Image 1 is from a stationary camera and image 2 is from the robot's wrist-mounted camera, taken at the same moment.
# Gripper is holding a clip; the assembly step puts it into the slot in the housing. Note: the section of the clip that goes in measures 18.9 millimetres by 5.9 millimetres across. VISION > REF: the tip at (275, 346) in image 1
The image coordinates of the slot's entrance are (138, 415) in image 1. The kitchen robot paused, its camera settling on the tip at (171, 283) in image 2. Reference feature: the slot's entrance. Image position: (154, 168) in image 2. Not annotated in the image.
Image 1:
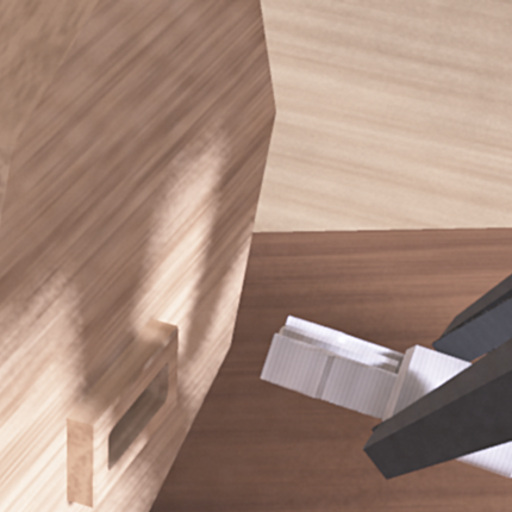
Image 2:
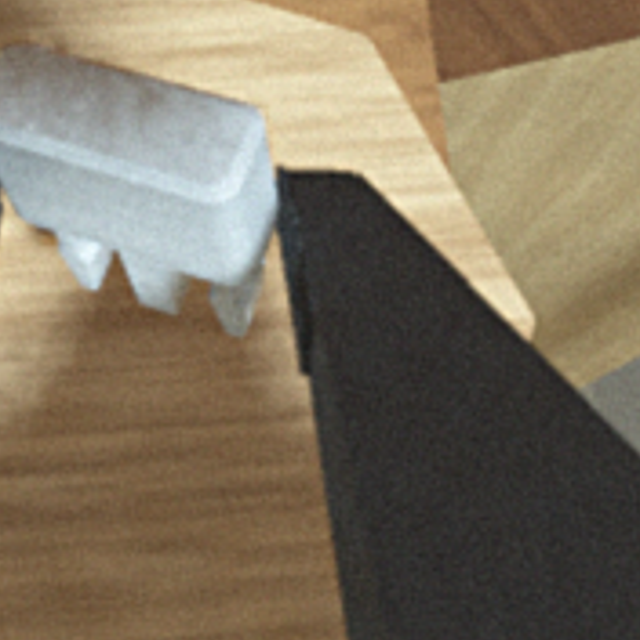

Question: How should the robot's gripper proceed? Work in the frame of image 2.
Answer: Swing the clip's back end 9 degrees to the right and 10 degrees toward the bottom of the picture, pivoting on its tip. Roll it 25 degrees anticlockwise, as seen from its back end. Move the clip 0.12 cm to the left and 1.76 cm toward the top of the picture. Then guide it straight in.
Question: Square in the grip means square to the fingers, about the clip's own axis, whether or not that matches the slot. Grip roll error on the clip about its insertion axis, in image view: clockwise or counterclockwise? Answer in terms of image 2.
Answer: clockwise
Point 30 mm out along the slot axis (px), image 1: (341, 475)
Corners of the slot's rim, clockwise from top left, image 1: (169, 359), (167, 398), (107, 474), (107, 433)
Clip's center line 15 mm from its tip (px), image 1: (385, 383)
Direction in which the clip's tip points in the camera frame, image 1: [-0.93, -0.32, 0.15]
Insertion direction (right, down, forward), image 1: [-0.89, -0.25, 0.37]
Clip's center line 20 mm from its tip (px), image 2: (139, 193)
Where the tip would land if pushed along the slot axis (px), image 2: (166, 323)
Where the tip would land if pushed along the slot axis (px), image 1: (140, 309)
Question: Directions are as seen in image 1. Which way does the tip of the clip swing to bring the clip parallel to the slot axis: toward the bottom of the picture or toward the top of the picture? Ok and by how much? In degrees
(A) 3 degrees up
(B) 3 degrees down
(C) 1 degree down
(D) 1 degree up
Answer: B
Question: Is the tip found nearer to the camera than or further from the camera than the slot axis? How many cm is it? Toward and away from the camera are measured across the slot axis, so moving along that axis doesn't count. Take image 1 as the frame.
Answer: 1.07 cm nearer
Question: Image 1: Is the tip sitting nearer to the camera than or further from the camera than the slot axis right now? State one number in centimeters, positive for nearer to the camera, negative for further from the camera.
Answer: 1.07
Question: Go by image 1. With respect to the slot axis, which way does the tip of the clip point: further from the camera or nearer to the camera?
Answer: Nearer
